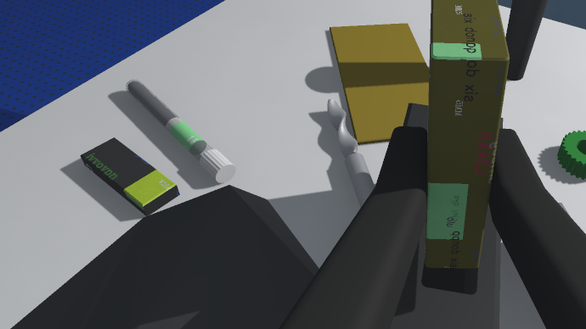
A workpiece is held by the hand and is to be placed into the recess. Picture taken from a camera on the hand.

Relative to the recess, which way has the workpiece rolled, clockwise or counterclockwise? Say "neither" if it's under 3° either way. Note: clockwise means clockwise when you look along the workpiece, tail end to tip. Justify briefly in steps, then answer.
Across its tip, its midline runs from (427, 215) to (473, 216)
Matched to the recess, that would run from (427, 213) to (473, 218)
So it's rolled about 7° counterclockwise
So: counterclockwise
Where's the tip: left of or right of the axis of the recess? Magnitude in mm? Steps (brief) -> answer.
Tip at (450, 215), recess at (454, 236)
Gap along the axis ≈ 12.0 mm
Pushed straight in, it lands at (445, 238)
Its miss has a component of 8.0 px left
Scale that way ≈ 3.1 px/mm
Offset = 8.0 / 3.1 = 2.6 mm
So: 2.6 mm left
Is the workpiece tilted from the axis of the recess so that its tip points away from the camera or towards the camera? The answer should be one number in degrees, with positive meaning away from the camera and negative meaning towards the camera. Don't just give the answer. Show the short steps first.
If it were straight, the workpiece would be seen about 39° from end-on
It's seen about 39° from end-on
Its tail end leans 39 - 39 = 0°
So: 0
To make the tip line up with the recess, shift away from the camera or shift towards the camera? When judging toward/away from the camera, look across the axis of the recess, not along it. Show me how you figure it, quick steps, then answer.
Tip at (450, 215), recess at (454, 236)
Gap along the axis ≈ 12.0 mm
Pushed straight in, it lands at (445, 238)
Its miss has a component of 4.2 px towards the camera
Scale that way ≈ 2.56 px/mm
Offset = 4.2 / 2.56 = 1.6 mm
So: away
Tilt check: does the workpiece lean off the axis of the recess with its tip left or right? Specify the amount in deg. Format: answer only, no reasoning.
5° right
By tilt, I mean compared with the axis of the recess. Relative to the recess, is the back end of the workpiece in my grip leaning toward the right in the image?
No
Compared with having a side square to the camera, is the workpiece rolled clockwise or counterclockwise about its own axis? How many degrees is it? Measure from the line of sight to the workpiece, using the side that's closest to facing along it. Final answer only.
5° counterclockwise
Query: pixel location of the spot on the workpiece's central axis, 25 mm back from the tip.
(454, 157)
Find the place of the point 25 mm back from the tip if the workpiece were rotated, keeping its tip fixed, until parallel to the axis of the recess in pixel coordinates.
(461, 158)
